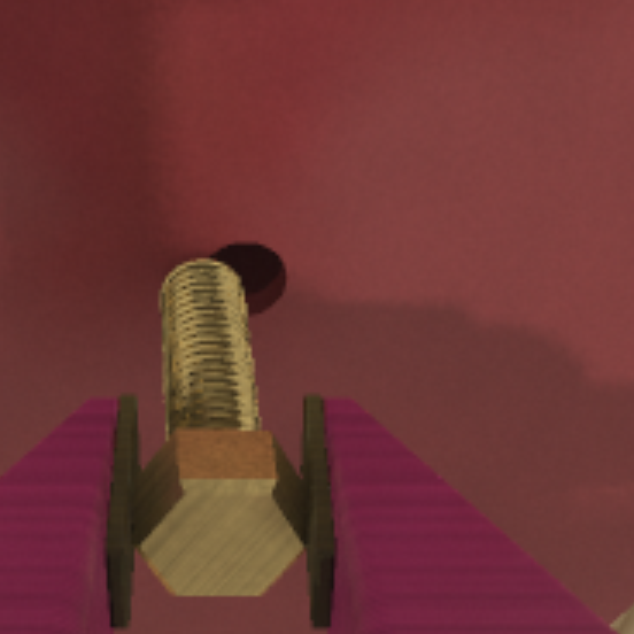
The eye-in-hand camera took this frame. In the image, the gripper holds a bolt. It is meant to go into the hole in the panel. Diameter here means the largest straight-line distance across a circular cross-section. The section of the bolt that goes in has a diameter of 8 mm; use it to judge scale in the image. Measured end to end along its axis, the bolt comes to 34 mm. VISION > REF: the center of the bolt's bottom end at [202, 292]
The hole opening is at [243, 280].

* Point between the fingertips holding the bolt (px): [220, 432]
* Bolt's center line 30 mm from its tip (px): [219, 513]
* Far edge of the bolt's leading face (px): [206, 325]
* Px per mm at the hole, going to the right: 10.5
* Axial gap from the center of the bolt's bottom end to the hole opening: 1.9 mm
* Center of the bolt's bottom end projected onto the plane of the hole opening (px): [201, 281]

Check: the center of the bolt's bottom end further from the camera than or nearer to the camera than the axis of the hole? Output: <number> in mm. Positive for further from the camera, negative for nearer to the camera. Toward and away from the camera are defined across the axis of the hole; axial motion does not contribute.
-0.4

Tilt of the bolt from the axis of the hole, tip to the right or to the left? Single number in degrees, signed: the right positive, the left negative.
0

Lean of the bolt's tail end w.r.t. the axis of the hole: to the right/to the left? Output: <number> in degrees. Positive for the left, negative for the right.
0
